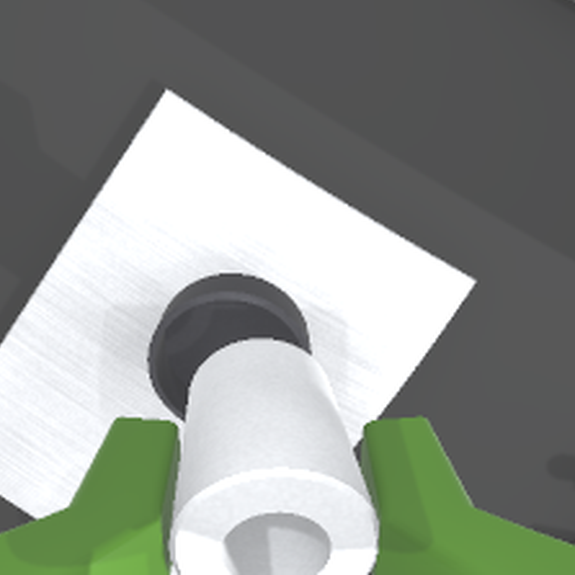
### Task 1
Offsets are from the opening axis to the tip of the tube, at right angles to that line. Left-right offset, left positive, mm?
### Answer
-6 mm

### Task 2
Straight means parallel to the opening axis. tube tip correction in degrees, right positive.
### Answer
3

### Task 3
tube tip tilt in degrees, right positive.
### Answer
-3

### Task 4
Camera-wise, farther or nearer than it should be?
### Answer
Farther

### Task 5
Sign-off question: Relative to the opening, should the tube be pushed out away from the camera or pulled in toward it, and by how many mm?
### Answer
In toward the camera, 4 mm
